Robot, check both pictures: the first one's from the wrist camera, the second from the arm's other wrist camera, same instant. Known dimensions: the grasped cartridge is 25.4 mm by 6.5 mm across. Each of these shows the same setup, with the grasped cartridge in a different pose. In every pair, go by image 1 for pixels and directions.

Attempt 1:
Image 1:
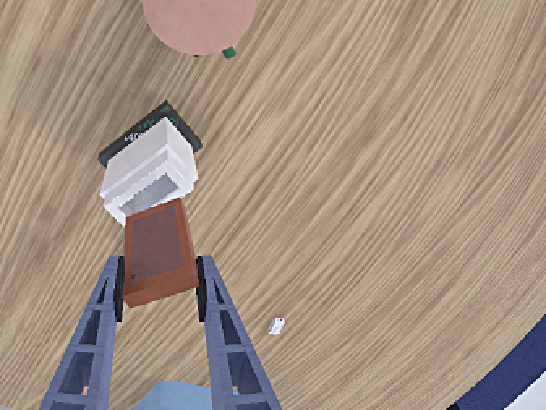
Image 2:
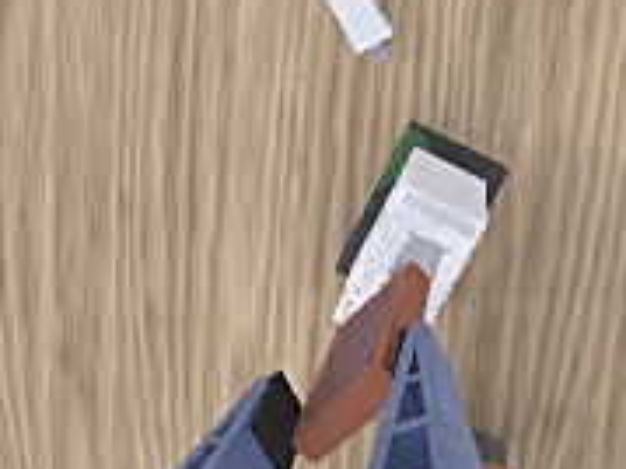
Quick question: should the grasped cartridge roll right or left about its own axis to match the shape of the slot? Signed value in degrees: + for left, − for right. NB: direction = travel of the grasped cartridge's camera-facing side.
17.0
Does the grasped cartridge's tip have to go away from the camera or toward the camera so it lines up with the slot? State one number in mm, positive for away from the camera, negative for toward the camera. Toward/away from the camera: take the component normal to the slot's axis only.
-2
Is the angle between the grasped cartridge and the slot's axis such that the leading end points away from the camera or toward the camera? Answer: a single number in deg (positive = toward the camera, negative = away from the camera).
-0.9
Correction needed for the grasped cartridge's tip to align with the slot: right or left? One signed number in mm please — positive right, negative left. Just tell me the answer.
-3
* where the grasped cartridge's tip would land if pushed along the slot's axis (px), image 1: x=155, y=201

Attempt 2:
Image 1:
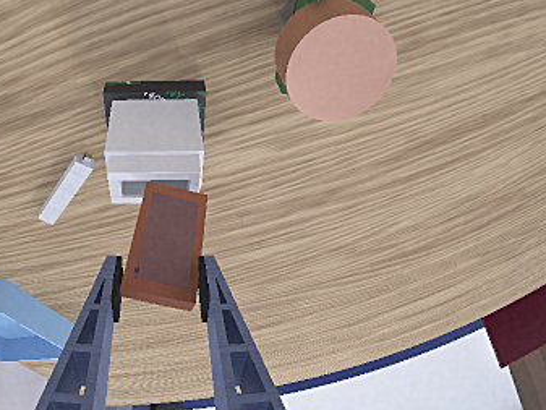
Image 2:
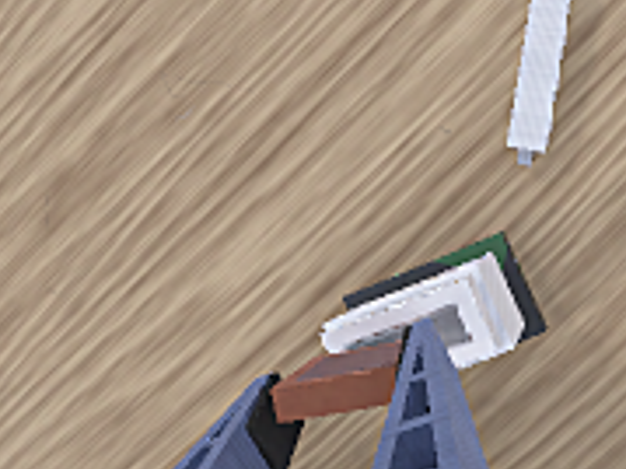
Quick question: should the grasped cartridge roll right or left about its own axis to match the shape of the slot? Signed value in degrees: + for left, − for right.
10.5
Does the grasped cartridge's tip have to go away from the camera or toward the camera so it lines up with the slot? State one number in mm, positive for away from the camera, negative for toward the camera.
0
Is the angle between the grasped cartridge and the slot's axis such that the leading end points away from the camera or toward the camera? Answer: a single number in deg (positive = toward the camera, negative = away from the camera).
0.1
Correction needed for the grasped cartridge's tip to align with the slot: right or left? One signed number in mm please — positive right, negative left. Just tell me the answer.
-9
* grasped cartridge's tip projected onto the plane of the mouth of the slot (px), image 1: x=175, y=188

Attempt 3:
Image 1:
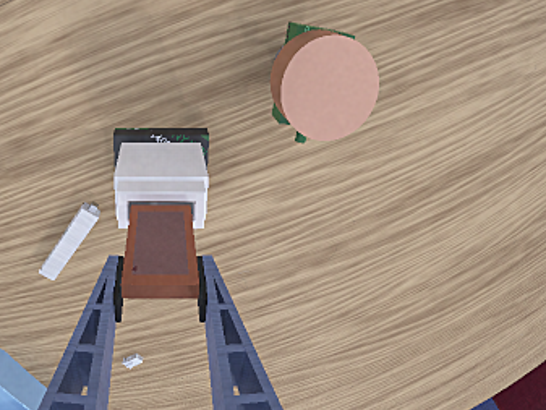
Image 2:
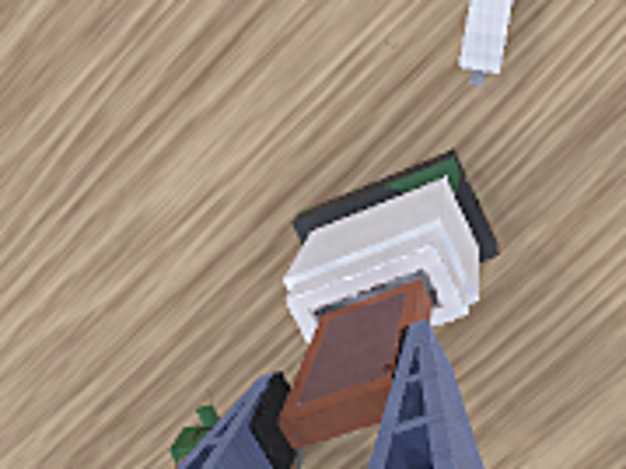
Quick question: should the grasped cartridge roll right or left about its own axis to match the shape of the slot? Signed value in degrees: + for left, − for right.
0.0
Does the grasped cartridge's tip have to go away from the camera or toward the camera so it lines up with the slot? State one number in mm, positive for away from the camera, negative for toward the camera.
0
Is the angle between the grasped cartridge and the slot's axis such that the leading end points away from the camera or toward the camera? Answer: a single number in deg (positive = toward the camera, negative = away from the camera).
0.0
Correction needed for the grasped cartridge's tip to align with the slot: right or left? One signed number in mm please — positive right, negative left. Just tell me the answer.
0
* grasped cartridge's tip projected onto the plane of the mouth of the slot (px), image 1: x=160, y=211

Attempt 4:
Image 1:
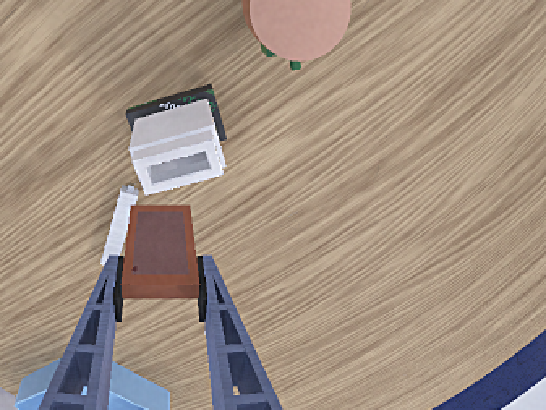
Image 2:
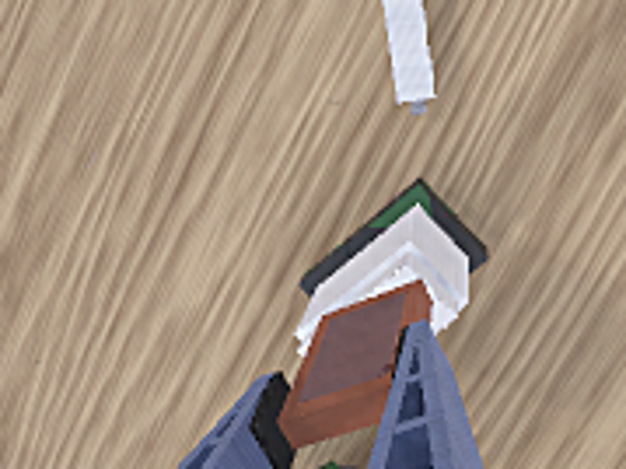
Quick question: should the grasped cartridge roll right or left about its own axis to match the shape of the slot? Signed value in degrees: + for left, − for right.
17.8
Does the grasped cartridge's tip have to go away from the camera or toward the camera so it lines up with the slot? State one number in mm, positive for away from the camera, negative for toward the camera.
-12
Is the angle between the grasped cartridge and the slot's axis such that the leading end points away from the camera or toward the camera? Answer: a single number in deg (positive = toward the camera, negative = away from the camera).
-1.7
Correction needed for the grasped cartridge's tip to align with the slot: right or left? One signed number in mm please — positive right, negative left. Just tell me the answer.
8
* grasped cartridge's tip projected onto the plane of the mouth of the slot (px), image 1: x=161, y=191

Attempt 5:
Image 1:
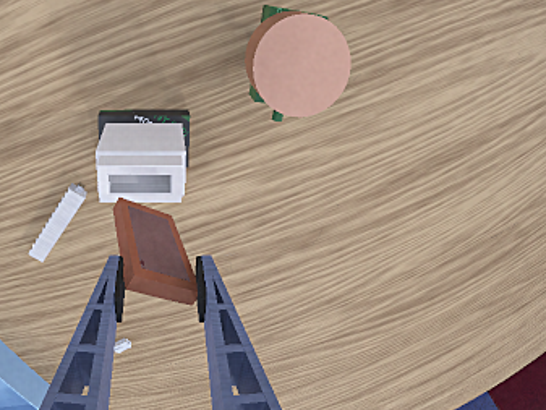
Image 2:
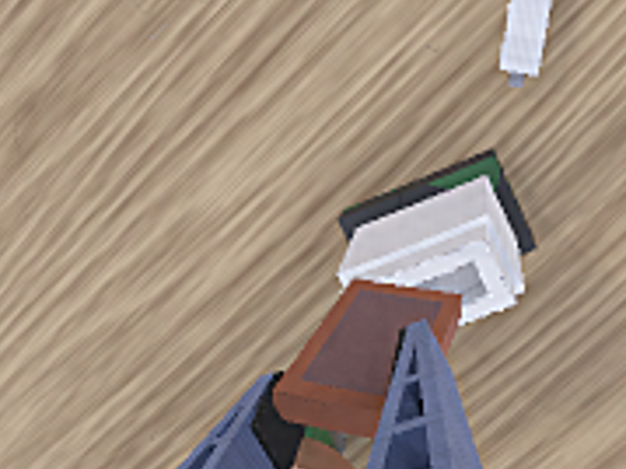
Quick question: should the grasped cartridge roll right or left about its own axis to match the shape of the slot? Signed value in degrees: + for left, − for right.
27.8
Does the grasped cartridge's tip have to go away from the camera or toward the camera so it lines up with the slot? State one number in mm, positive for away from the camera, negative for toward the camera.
-7
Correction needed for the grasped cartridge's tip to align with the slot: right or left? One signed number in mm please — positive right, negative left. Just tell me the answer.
-2
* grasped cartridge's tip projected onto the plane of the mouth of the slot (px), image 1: x=143, y=198
